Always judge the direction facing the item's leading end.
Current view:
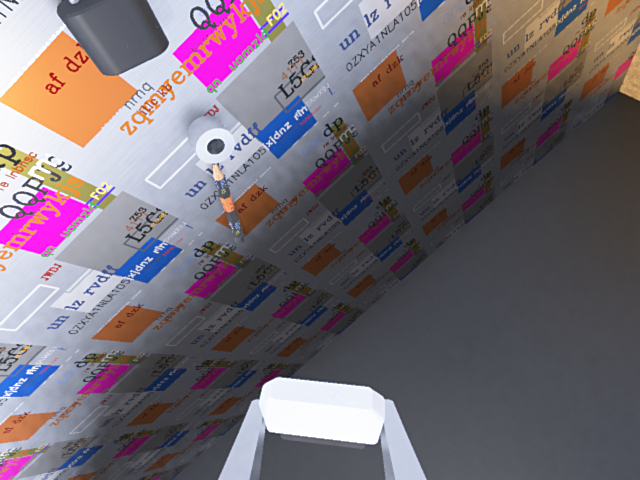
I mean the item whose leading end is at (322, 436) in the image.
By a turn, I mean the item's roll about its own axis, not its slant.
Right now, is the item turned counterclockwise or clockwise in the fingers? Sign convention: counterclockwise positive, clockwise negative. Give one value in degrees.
6
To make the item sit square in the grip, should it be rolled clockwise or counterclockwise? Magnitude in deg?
Clockwise, 6°
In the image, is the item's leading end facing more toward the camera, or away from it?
Away
